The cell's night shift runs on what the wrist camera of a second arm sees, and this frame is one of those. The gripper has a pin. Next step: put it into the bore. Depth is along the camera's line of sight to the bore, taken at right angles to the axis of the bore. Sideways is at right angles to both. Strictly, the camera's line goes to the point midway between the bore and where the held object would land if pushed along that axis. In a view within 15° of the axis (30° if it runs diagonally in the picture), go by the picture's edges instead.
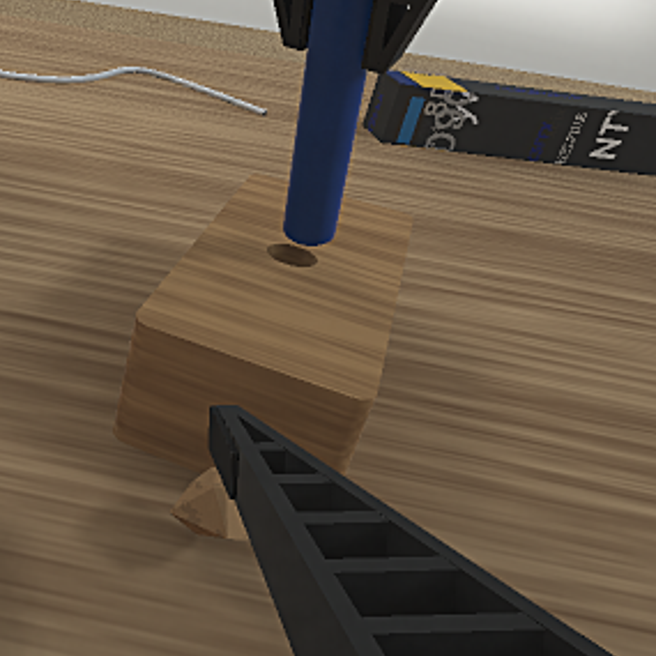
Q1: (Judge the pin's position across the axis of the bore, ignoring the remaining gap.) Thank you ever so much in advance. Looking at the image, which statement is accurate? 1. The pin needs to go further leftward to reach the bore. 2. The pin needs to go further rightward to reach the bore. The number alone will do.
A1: 1
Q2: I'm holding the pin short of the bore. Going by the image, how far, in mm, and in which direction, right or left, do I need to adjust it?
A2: 2.5 mm, left
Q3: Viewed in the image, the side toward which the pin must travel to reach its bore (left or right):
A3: Left
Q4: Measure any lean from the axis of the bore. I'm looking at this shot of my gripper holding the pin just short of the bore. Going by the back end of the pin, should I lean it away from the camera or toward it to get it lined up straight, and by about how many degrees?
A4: Away from the camera, 19°
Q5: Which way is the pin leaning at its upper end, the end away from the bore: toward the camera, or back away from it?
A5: Toward the camera
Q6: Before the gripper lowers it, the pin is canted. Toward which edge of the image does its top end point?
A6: Left
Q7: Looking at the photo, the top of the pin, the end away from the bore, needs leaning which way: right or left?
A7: right
